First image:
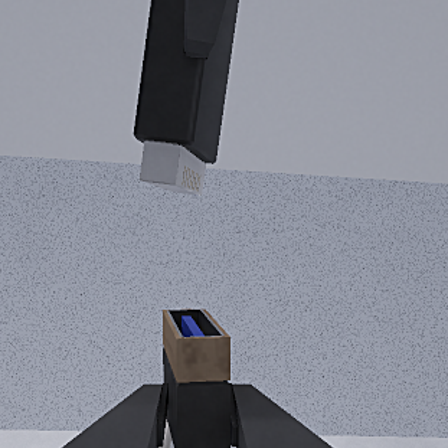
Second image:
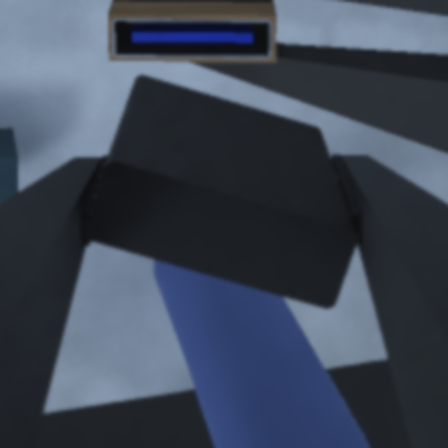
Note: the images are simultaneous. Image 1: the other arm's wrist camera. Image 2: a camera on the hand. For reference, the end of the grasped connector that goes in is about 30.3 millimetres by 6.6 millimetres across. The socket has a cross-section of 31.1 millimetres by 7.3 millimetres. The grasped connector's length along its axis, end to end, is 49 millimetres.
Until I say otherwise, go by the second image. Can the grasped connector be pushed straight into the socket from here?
Not yet. Swing the grasped connector's rear end 8.6 degrees to the far side, pivoting on its tip. Turn it 16.5 degrees counterclockwise, as seen from its rear end. Shift the grasped connector 5.8 mm left and 4.0 mm to the near side. Then guide it straight in.
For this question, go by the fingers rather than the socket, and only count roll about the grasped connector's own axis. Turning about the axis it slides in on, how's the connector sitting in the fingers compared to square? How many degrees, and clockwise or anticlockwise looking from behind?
17.4 degrees clockwise
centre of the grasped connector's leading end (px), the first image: (173, 189)
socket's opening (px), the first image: (192, 321)
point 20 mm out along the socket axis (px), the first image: (191, 225)
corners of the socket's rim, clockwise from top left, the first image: (168, 310), (200, 309), (222, 335), (182, 337)
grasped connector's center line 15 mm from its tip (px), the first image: (184, 112)
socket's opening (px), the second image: (192, 38)
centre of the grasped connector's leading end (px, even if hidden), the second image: (221, 116)
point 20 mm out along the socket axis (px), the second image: (189, 78)
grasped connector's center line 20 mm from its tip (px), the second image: (221, 155)
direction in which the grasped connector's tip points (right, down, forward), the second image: [0.00, -0.15, 0.99]
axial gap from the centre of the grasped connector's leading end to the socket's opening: 27.4 mm
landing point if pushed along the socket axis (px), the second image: (220, 57)
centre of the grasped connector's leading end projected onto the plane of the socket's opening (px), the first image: (175, 327)
